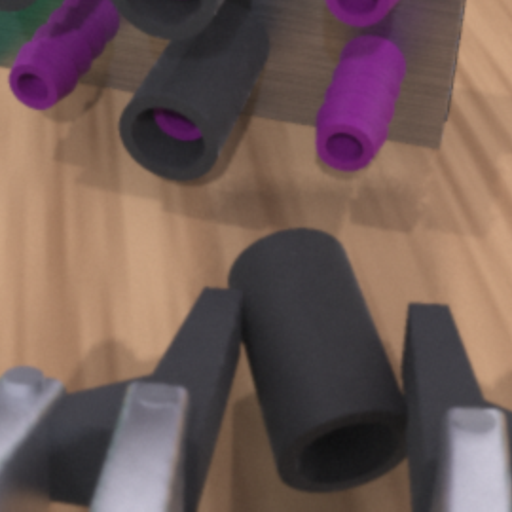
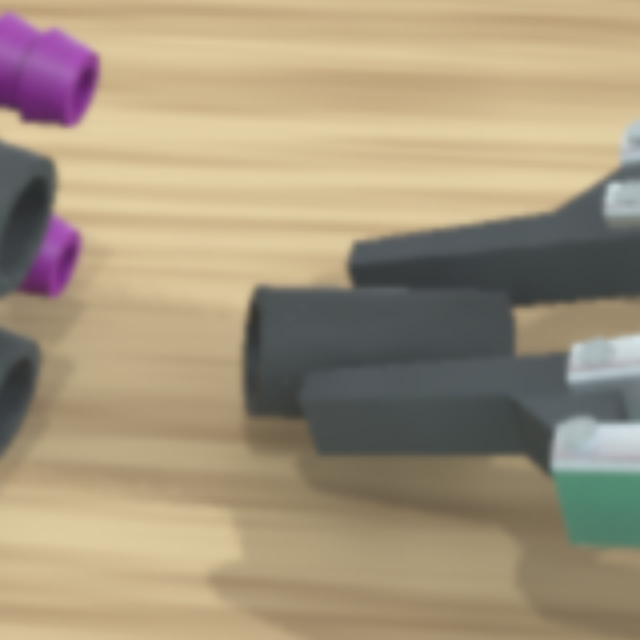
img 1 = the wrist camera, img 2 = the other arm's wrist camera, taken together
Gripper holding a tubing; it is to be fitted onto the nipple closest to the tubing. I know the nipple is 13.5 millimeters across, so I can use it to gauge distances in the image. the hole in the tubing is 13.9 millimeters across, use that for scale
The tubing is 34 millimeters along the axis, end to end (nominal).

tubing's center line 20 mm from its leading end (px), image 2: (394, 355)
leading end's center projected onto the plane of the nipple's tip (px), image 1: (331, 150)
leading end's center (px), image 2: (252, 351)
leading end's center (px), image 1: (287, 271)
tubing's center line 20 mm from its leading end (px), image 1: (320, 371)
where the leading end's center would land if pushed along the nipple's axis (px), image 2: (58, 278)
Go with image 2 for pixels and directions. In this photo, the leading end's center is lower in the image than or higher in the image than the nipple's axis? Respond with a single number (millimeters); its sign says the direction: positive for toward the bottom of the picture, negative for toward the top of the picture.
+2.3
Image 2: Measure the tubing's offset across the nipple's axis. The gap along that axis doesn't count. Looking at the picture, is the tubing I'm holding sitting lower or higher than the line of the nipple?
lower
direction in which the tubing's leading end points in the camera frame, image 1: [-0.18, -0.52, 0.83]
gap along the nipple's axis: 30.8 mm
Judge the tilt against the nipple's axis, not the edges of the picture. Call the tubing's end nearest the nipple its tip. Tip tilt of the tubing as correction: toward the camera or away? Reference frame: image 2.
As correction, the tip should be tilted 21.5° away from the camera.
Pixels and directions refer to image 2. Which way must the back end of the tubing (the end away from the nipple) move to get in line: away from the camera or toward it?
Toward it
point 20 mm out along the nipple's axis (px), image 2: (189, 310)
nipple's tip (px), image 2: (65, 264)
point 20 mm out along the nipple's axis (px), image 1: (318, 222)
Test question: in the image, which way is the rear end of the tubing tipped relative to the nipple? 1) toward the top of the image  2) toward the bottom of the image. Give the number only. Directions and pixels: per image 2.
1
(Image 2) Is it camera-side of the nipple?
Yes.
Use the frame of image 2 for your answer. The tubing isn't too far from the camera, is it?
No, it isn't.
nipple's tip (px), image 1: (344, 148)
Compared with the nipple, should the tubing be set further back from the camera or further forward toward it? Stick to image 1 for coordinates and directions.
Further forward
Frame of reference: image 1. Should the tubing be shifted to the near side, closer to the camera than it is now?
Yes
